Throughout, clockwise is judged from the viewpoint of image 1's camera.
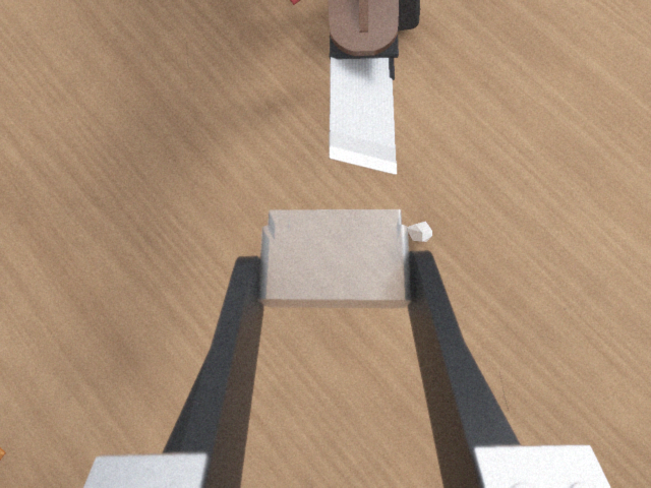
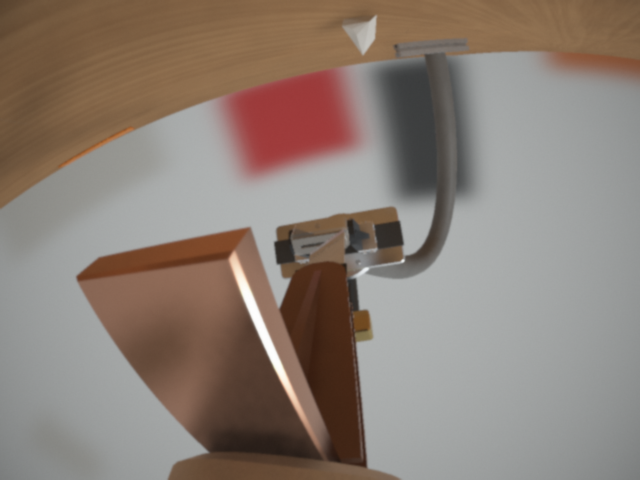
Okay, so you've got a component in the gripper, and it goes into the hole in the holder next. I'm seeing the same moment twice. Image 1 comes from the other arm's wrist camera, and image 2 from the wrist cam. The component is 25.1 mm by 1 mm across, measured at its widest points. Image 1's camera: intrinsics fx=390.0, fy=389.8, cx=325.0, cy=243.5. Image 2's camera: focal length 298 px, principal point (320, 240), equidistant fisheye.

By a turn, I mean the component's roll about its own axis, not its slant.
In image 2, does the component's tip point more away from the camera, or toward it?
Away
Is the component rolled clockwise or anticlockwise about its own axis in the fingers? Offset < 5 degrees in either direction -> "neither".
Clockwise
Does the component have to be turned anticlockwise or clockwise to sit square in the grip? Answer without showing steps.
Anticlockwise
